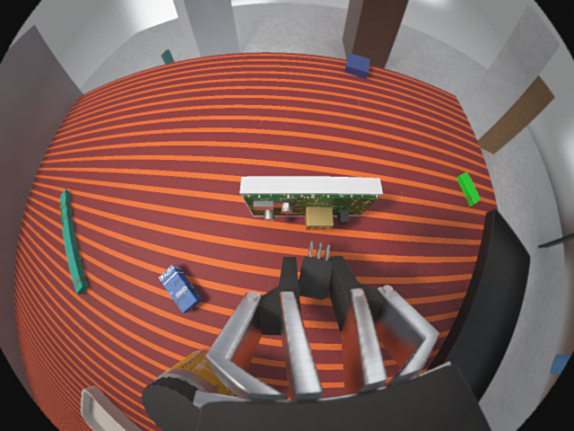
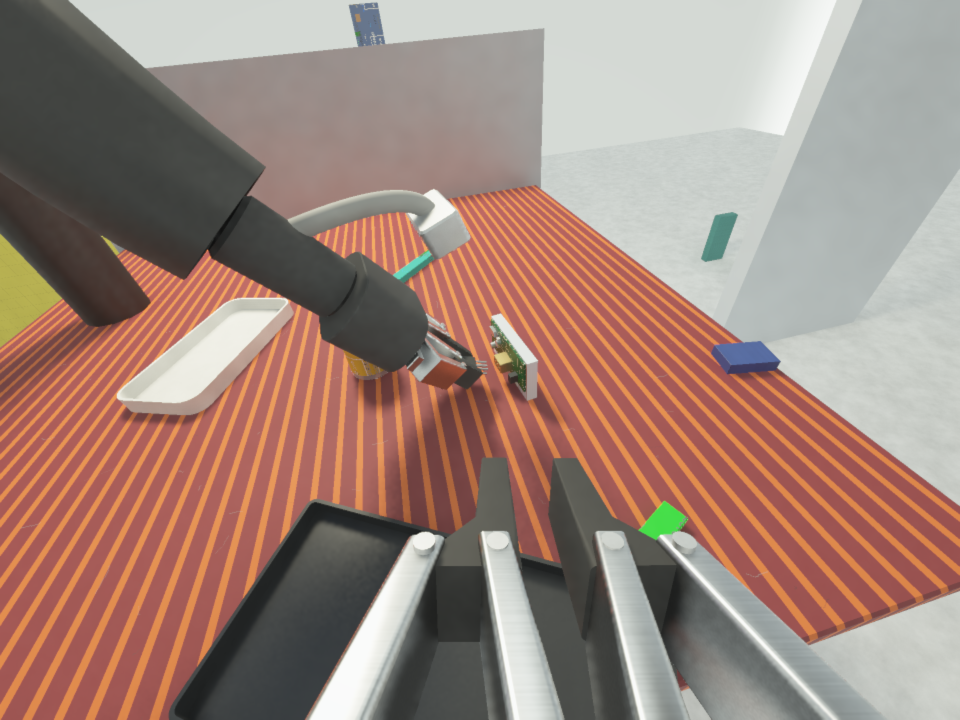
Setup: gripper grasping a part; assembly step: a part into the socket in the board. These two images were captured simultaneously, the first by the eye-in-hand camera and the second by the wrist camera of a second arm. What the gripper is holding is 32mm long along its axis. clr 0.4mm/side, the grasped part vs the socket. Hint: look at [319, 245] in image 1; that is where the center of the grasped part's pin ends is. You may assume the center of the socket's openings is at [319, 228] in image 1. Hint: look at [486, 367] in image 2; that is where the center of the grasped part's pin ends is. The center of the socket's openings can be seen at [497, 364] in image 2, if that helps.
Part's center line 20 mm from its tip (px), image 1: [314, 276]
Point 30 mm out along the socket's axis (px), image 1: [320, 276]
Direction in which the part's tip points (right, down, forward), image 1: [0.22, -0.79, 0.57]
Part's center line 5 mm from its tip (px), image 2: [481, 367]
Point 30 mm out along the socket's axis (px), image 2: [467, 373]
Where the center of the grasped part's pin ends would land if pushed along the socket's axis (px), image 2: [497, 364]
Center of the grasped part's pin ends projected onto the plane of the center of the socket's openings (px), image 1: [319, 228]

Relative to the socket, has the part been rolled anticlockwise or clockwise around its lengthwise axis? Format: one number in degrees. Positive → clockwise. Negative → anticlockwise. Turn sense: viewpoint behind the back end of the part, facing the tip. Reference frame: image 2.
1

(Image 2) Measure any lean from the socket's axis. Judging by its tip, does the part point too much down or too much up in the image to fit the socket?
down

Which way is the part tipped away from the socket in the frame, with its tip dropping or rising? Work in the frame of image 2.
dropping
